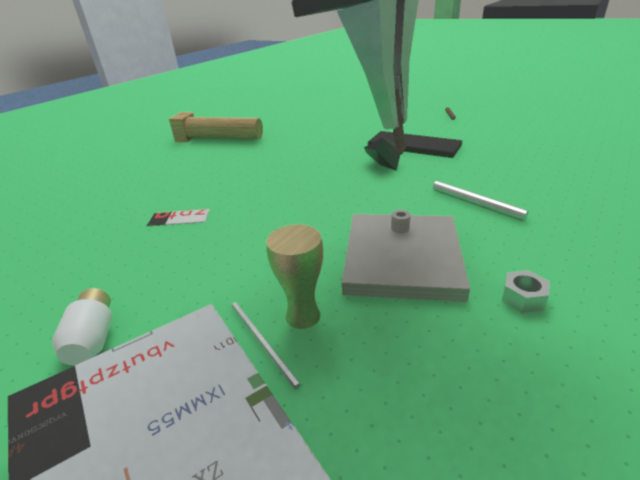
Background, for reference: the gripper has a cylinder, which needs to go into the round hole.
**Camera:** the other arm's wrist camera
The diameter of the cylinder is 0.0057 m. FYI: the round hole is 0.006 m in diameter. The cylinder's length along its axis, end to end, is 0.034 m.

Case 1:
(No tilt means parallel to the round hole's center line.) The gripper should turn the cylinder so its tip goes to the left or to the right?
So the tip goes to the left.
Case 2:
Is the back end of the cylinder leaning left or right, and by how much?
Left, 10°
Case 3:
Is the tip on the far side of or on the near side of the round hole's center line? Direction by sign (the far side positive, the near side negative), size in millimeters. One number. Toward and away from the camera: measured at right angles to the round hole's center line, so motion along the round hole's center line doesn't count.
+2.8
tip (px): (401, 154)
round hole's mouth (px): (401, 214)
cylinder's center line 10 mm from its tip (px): (399, 136)
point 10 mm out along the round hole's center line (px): (401, 199)
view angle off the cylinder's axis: 73°
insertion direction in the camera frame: [0.06, 0.83, 0.56]
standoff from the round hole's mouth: 37.2 mm
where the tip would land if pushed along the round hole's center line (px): (398, 211)
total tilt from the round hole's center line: 11°
